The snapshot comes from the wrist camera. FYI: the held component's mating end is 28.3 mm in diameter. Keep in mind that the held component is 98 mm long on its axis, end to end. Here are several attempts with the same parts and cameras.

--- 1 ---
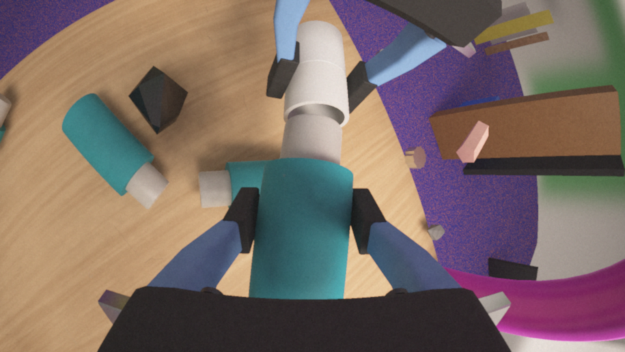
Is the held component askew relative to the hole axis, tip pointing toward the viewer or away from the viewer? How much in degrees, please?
0°

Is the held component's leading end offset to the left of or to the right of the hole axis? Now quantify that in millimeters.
left, 1 mm

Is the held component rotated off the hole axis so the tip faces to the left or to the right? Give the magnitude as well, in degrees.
right, 5°

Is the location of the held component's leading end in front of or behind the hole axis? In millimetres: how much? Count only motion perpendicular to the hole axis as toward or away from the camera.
in front, 2 mm
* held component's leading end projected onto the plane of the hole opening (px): [313, 117]
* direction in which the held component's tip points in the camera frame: [0.10, -0.96, 0.27]

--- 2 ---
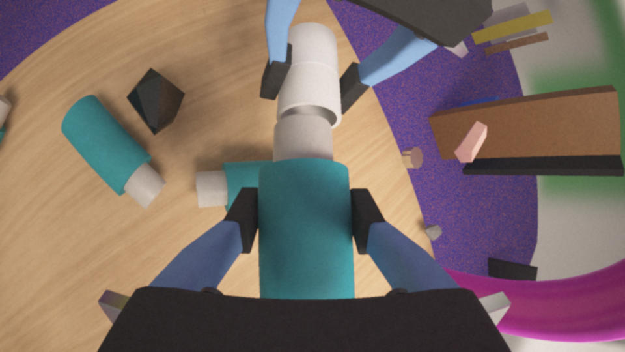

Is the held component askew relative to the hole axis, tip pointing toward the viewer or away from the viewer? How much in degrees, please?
0°

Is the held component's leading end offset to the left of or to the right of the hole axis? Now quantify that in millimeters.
left, 3 mm

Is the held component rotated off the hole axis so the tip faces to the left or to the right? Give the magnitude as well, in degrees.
left, 2°

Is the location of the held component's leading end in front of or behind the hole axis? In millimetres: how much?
in front, 3 mm
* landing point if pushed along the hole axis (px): [302, 116]
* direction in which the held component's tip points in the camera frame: [-0.03, -0.96, 0.27]

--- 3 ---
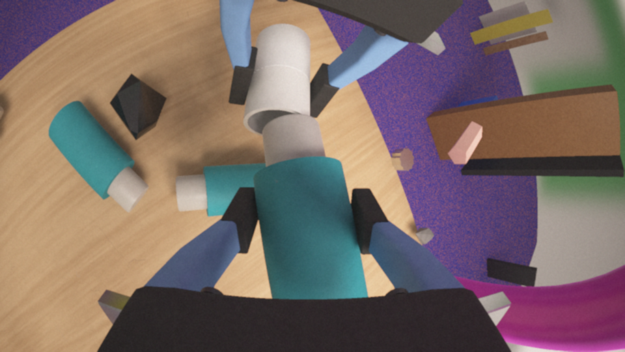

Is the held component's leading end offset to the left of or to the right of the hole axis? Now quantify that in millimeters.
right, 7 mm

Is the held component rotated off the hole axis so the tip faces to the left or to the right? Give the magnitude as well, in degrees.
left, 10°

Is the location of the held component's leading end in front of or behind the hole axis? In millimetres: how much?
in front, 2 mm
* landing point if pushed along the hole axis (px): [290, 123]
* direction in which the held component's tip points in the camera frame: [-0.18, -0.95, 0.26]

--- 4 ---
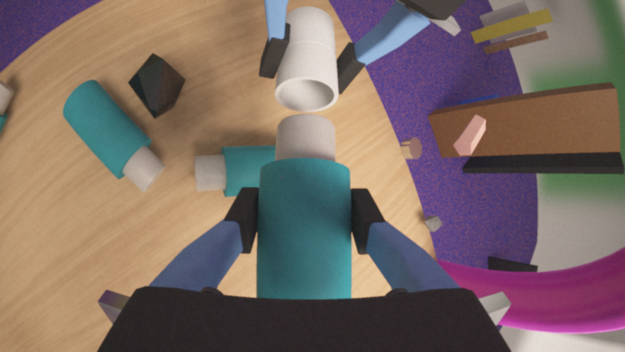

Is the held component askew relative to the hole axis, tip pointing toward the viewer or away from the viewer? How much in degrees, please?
0°

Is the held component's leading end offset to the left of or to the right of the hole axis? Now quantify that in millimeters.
0 mm

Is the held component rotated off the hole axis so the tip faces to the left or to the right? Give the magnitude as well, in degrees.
0°

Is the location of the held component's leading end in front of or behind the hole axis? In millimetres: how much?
0 mm
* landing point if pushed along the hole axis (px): [306, 96]
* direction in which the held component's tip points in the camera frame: [0.01, -0.96, 0.27]
